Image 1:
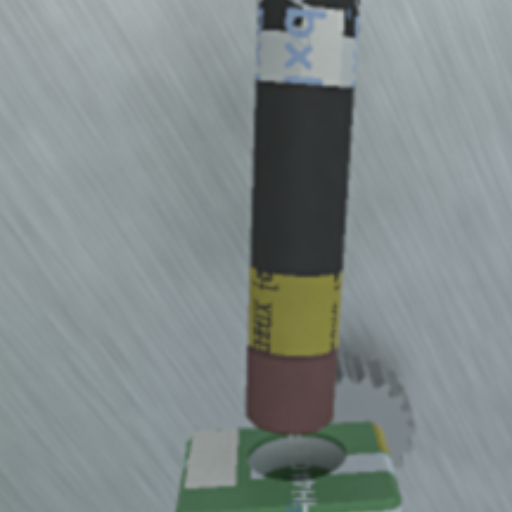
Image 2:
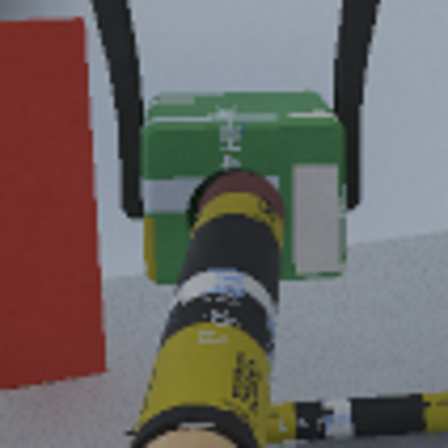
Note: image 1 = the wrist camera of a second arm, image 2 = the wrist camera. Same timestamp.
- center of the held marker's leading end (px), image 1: (289, 420)
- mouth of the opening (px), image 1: (297, 454)
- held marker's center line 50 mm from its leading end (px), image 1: (304, 108)
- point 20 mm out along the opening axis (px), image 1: (292, 348)
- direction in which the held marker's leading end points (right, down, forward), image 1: [-0.07, 0.95, 0.31]
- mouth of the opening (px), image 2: (235, 215)
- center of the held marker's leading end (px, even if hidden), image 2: (242, 211)
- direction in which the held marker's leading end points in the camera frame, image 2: [0.00, -0.21, 0.98]
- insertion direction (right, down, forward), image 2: [-0.08, -0.13, 0.99]
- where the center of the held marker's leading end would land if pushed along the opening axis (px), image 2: (241, 202)
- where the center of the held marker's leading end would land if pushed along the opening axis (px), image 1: (291, 461)

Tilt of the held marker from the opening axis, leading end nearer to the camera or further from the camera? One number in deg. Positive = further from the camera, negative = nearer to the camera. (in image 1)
-5

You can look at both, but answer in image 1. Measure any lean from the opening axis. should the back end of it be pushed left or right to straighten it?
left

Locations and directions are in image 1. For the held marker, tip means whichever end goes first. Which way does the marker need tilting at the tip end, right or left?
Right

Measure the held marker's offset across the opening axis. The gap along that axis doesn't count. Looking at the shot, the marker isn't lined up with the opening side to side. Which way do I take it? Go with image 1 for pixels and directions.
Right

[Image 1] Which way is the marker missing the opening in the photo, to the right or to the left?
It's missing it to the left.
